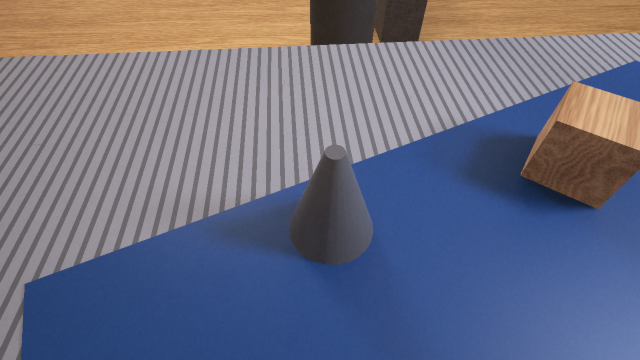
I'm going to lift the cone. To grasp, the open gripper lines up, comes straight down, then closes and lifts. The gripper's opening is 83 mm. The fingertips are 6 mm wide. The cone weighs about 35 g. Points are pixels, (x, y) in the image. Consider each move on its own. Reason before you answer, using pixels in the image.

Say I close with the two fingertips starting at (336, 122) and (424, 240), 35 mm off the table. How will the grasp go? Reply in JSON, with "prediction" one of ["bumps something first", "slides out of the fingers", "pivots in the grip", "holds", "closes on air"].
Way in: clear.
Between the pads: nothing. They close 7 mm to the side of it.
Answer: {"prediction": "closes on air"}

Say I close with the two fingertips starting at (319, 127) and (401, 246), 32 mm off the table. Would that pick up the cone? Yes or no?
Way in: clear.
The fingers overlap it by 10 mm from their tips.
They only catch its edge, so the first finger pushes it aside.
Answer: No

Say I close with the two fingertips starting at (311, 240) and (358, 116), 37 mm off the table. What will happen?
Way in: clear.
The fingers overlap it by 21 mm from their tips.
Width at the pads: 21 mm
Once gripped, the pads press on it about 20° from head-on.
Weight: about 35 g
Center of mass: (332, 207), 0 mm horizontally from the middle of where it's gripped
The pads can hold that.
Answer: It's held firmly, and lifts cleanly.
